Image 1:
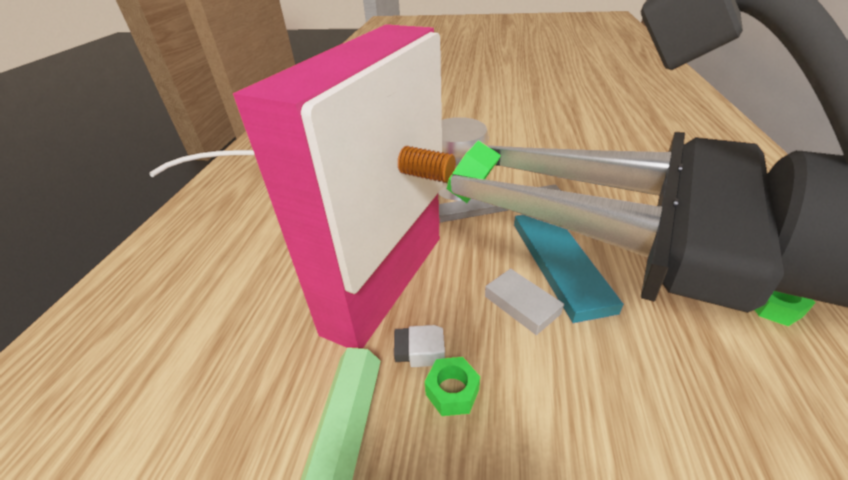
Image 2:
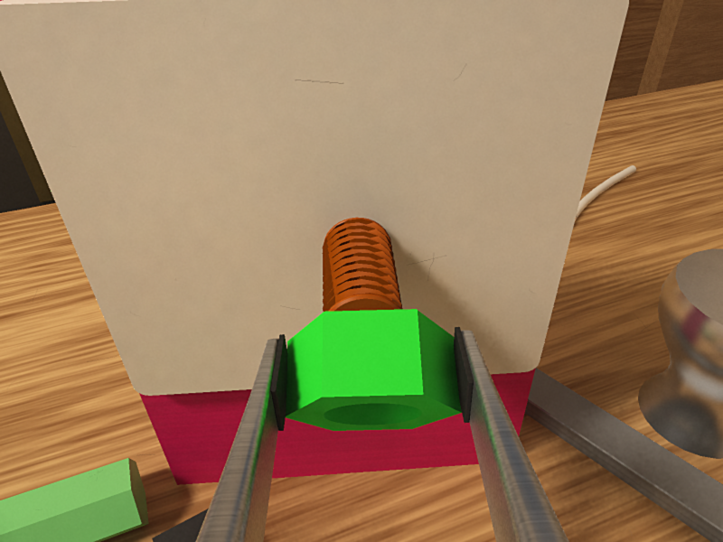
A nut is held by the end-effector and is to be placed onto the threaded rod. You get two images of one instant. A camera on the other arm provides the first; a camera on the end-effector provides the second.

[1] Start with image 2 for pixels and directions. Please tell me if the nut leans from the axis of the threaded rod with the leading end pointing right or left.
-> Right
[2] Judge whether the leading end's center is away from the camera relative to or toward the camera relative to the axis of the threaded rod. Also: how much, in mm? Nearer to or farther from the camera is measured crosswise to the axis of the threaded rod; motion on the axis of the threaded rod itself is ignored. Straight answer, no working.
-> Toward, 4 mm
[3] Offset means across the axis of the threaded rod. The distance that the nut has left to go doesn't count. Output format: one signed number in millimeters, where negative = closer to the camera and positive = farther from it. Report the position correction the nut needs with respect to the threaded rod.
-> 4
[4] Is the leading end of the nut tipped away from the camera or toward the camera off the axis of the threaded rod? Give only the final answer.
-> Toward
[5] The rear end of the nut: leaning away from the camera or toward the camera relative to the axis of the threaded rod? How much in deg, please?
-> Away, 25°
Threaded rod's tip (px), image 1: (450, 169)
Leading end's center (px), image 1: (461, 165)
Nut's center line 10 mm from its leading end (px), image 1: (474, 174)
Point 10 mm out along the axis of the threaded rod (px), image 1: (464, 171)
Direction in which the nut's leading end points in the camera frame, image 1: [-0.81, -0.58, 0.08]
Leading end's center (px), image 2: (370, 337)
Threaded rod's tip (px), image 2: (364, 327)
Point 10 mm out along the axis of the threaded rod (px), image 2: (367, 358)
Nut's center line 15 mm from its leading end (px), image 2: (372, 405)
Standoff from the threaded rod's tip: 7 mm
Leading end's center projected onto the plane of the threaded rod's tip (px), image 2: (368, 315)
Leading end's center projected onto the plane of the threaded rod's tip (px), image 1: (451, 163)
